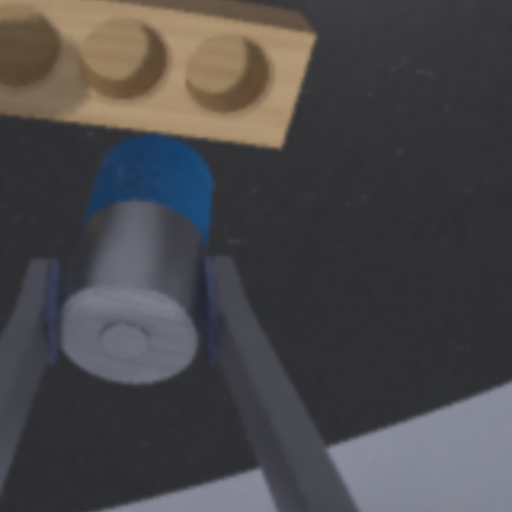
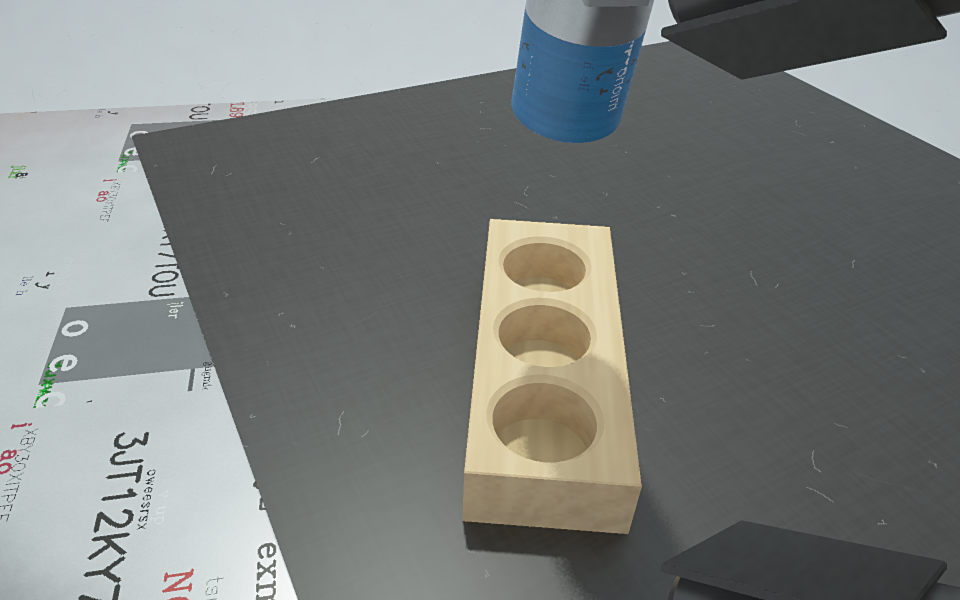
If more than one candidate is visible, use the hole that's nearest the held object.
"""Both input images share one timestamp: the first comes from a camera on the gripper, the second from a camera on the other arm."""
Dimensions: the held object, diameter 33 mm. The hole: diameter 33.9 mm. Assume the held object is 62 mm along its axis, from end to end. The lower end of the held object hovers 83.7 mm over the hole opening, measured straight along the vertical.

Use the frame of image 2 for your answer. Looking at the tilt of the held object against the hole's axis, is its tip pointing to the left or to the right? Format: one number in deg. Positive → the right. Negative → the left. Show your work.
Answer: Tip at (566, 109)
30 mm back along its center line: (585, 15)
If it were straight, that would be at (578, 6)
The difference has a component of 8.7 px to the right
At about 3.71 px/mm, that's 8.7 / 3.71 = 2.3 mm
Its back end leans asin(2.3 / 30) = 4° that way, so its tip points to the left
=> -4
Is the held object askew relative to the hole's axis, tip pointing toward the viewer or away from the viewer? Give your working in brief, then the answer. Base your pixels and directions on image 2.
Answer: If it were straight, the held object would be seen about 65° from end-on
It's seen about 56° from end-on
Its back end leans 65 - 56 = 9° toward the viewer, so its tip points away from the viewer
=> Away
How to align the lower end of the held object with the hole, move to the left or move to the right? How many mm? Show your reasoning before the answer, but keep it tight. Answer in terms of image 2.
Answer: Tip at (566, 109), hole at (545, 330)
Gap along the axis ≈ 83.7 mm
Pushed straight in, it lands at (541, 320)
Its miss has a component of 4.9 px to the left
Scale that way ≈ 2.74 px/mm
Offset = 4.9 / 2.74 = 1.8 mm
=> 1.8 mm right
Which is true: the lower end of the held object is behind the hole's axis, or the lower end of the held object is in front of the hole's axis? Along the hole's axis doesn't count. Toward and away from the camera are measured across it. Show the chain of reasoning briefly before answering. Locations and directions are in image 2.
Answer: Image 2: tip at (566, 109), hole at (545, 330)
Image 1: tip at (155, 182), hole at (123, 63)
Let g be the gap along the axis, d the offset away from image 2's camera, and s the offset to the right in image 2
s ≈ -1.8 mm
In image 2 it looks 66.4 mm out along the axis: 0.75 g + 0.66 d = 66.4
In image 1 it looks 5.5 mm across the axis (right is positive): 0.94 d - 0.33 s = 5.5
Solving: g = 83.9 mm, d = 5.2 mm
=> Behind
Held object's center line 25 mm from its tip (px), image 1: (144, 237)
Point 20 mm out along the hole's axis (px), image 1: (125, 86)
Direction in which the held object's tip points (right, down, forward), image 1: [0.13, -0.63, 0.77]
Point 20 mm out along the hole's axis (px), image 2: (550, 287)
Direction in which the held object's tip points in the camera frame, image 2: [-0.09, 0.64, 0.76]
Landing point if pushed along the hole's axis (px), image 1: (137, 61)
